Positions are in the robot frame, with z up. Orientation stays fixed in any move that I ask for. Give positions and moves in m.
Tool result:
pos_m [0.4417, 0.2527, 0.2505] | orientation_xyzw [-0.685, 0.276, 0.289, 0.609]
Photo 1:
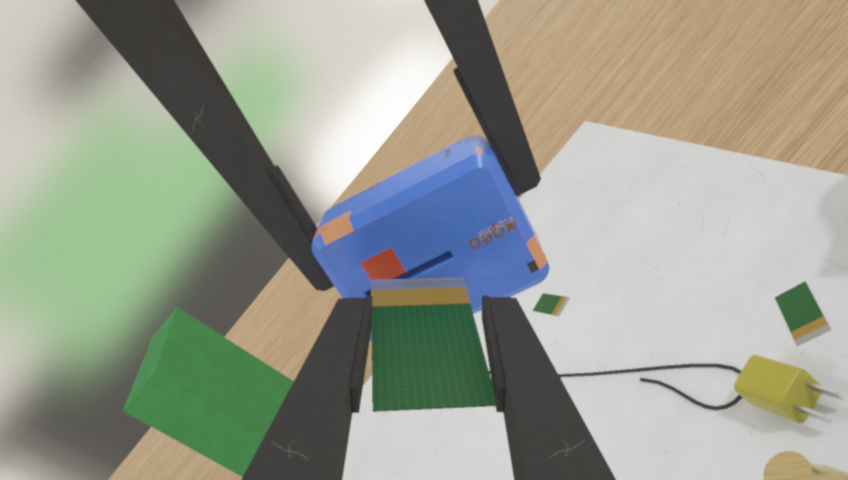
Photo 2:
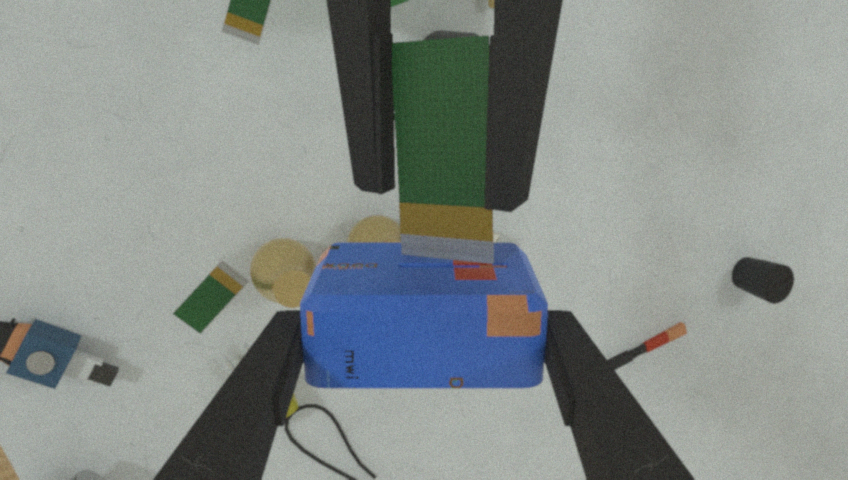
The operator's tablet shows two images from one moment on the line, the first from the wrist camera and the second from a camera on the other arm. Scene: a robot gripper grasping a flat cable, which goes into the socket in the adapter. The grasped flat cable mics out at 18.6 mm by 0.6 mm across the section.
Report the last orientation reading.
[-0.685, 0.276, 0.289, 0.609]
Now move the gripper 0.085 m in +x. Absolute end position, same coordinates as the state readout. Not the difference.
[0.5267, 0.2527, 0.2505]
